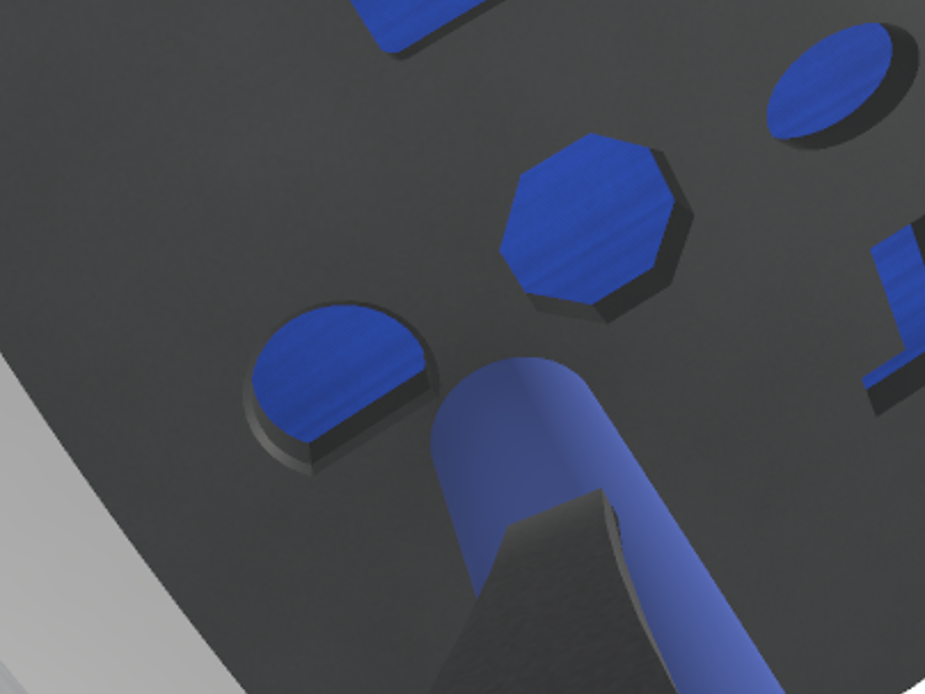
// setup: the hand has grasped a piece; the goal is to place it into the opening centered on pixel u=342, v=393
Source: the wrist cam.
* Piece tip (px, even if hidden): [514, 431]
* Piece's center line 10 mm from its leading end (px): [533, 471]
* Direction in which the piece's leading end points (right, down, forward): [-0.25, -0.48, 0.84]
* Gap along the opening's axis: 0.0011 m
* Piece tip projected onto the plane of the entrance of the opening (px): [512, 427]
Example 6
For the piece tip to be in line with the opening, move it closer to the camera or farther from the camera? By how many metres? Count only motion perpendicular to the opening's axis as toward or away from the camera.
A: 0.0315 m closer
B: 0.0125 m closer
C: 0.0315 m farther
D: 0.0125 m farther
B
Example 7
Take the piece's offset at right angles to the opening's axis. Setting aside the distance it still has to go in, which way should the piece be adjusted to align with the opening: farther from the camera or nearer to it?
Nearer
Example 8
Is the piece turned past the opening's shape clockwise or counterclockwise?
clockwise
